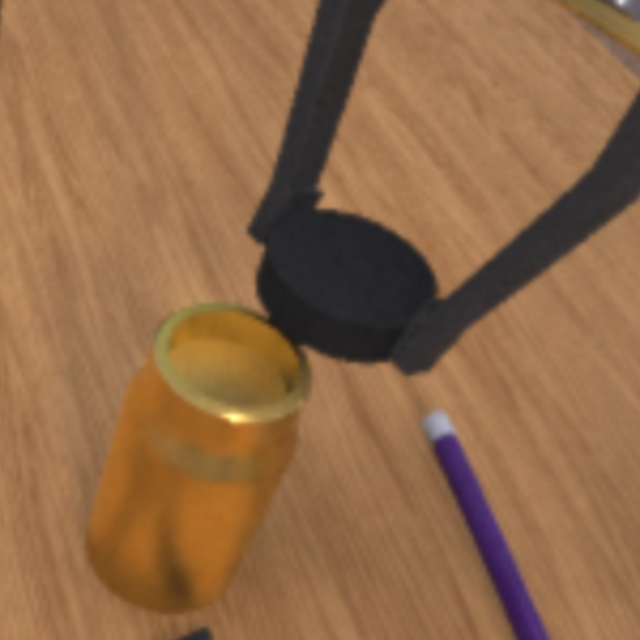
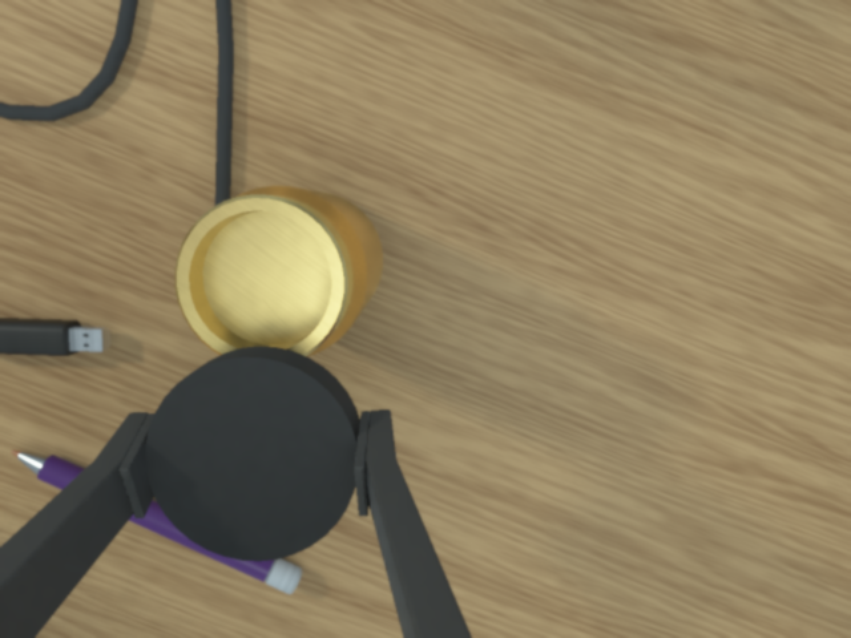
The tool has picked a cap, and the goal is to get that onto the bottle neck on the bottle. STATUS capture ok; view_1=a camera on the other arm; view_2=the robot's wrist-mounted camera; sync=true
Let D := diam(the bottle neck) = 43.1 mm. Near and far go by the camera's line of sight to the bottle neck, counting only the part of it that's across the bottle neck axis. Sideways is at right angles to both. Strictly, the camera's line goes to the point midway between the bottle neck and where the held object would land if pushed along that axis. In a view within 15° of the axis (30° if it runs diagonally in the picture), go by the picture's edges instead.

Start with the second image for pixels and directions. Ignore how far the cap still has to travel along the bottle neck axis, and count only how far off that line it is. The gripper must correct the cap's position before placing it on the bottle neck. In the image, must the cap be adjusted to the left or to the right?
To the left

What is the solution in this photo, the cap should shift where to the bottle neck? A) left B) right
A

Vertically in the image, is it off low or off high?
Low

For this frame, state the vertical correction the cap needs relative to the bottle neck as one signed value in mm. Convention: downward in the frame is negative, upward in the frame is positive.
+39.9 mm
